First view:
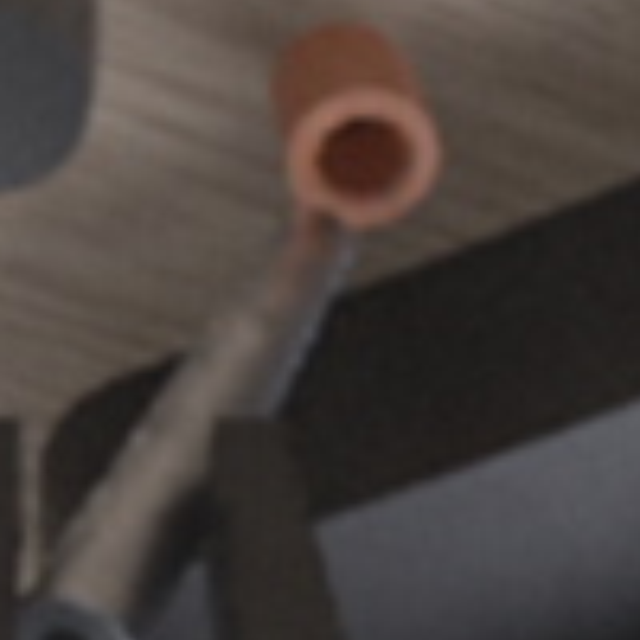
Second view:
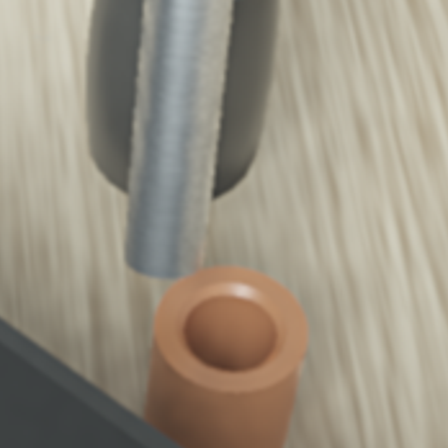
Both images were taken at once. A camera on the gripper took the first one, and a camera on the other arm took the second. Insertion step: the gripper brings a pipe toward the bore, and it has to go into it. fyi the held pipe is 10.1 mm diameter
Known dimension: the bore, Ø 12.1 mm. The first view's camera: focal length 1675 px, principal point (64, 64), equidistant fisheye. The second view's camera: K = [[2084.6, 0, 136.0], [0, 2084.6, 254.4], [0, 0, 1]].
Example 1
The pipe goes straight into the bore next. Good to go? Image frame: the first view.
No. Tilt the pipe's rear end 14° to the right and 17° away from the viewer, pivoting on its leading end. Shift the pipe 9.0 mm to the right and 4.1 mm toward the viewer. Then guide it straight in.
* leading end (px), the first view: (312, 243)
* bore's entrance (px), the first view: (362, 160)
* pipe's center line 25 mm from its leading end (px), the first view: (270, 315)
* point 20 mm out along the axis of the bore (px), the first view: (388, 240)
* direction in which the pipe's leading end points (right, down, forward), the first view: [0.32, -0.22, 0.92]
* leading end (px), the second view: (163, 258)
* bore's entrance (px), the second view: (231, 327)
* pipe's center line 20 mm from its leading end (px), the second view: (177, 114)
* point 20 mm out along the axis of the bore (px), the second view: (247, 230)
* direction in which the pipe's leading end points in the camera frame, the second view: [-0.08, 0.86, 0.50]
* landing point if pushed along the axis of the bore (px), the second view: (158, 303)
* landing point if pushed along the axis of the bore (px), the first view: (302, 206)
